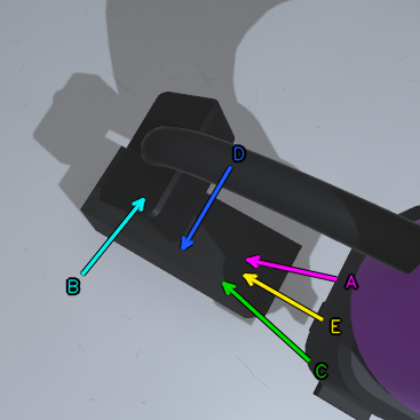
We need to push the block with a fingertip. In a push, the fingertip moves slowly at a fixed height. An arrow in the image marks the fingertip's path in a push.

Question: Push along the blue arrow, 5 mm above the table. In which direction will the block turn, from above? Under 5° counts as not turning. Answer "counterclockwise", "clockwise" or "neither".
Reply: neither
